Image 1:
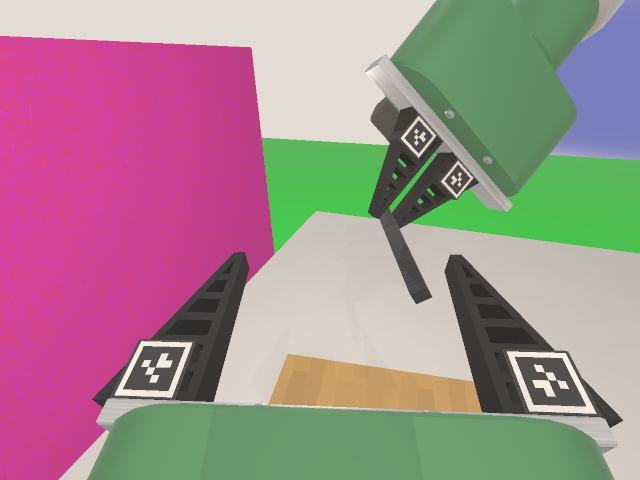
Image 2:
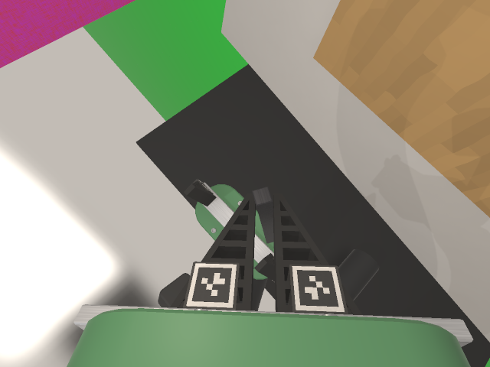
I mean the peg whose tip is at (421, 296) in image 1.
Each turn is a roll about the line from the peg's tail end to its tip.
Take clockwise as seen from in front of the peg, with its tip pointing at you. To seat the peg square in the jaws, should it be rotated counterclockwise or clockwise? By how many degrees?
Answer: 16.1° counterclockwise
